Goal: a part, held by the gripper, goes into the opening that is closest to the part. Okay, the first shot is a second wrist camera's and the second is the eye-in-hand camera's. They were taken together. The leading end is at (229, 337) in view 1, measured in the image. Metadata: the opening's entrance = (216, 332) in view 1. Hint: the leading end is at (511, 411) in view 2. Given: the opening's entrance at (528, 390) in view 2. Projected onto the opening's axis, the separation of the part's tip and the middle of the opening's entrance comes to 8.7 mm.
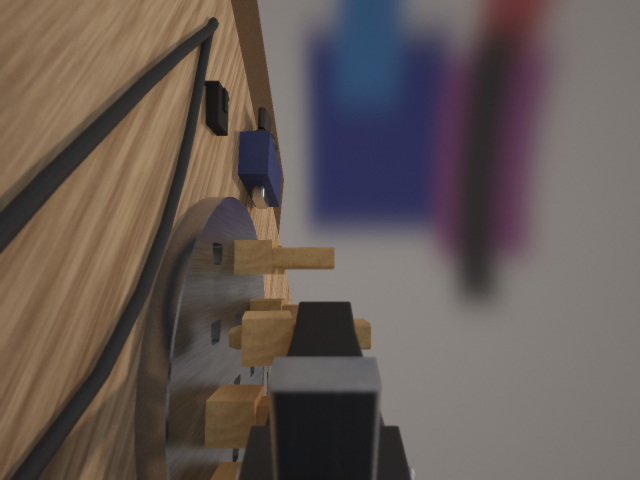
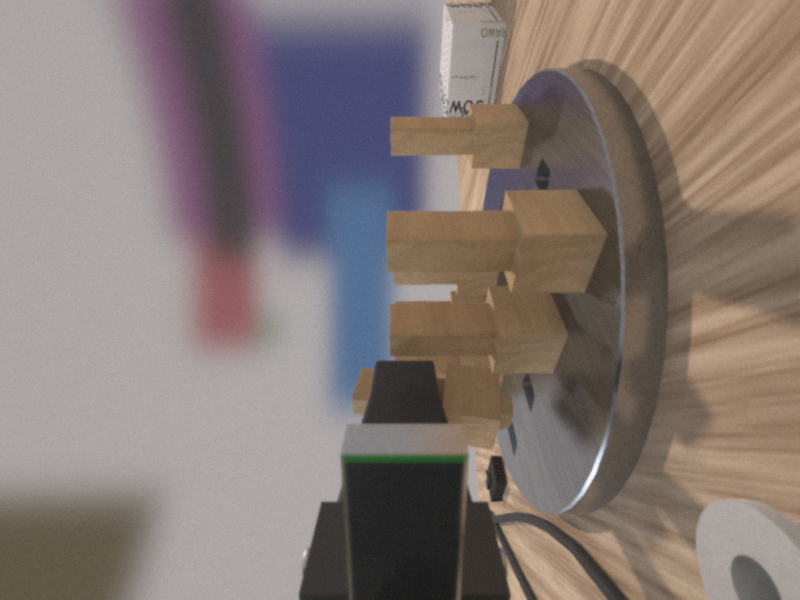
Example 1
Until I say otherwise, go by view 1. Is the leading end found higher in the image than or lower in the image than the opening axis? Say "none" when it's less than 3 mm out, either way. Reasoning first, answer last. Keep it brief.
Leading end at (229, 337), opening at (216, 332)
Gap along the axis ≈ 8.7 mm
Pushed straight in, it lands at (208, 337)
Its miss has a component of 5.0 px down in the image
Scale that way ≈ 2.43 px/mm
Offset = 5.0 / 2.43 = 2.1 mm
Final answer: none
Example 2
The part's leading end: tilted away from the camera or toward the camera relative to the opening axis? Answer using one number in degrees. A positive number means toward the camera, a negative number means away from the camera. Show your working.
If it were straight, the part would be seen about 75° from end-on
It's seen about 85° from end-on
Its back end leans 85 - 75 = 10° away from the camera, so its leading end points toward the camera
Final answer: 10
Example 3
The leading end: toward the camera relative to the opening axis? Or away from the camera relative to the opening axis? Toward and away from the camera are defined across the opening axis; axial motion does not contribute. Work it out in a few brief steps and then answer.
View 1: leading end at (229, 337), opening at (216, 332)
View 2: leading end at (511, 411), opening at (528, 390)
Let g be the gap along the axis, d the offset away from view 1's camera, and s the offset downward in view 1
s ≈ 2.0 mm
In view 1 it looks 5.6 mm out along the axis: 0.96 g + 0.3 d = 5.6
In view 2 it looks 7.2 mm across the axis (down is positive): -0.9 d - 0.43 s = 7.2
Solving: g = 8.6 mm, d = -9.0 mm
Final answer: toward
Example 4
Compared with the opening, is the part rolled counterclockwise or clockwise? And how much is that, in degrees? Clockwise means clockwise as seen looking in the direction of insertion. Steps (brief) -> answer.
Across its leading end, its midline runs from (229, 344) to (229, 330)
Matched to the opening, that would run from (229, 345) to (229, 330)
So it's rolled about 2° counterclockwise
Final answer: counterclockwise, 2°
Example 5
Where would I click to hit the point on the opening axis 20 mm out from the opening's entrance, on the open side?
(261, 332)
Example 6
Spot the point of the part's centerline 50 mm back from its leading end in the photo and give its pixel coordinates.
(348, 333)
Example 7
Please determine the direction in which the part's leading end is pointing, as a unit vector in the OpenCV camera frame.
[-0.99, -0.01, -0.16]
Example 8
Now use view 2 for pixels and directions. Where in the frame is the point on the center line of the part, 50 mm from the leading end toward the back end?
(378, 393)
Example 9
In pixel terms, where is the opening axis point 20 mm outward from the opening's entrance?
(476, 391)
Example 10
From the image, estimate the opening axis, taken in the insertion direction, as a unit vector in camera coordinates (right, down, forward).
[1.00, -0.01, 0.01]
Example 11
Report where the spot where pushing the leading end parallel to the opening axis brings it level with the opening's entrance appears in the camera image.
(534, 410)
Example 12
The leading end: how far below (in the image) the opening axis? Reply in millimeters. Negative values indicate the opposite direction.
7.4
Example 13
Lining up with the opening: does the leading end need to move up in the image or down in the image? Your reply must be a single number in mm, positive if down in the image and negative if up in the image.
-7.4
